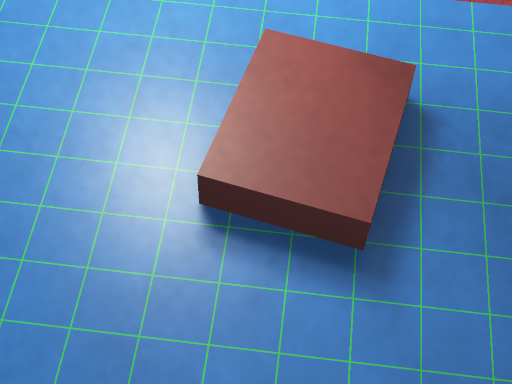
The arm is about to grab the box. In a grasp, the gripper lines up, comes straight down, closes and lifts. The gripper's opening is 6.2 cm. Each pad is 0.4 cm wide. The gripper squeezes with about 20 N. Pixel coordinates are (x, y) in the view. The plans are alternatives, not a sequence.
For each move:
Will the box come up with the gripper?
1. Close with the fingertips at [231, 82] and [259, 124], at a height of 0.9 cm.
No
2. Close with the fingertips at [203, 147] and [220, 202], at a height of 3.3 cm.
No
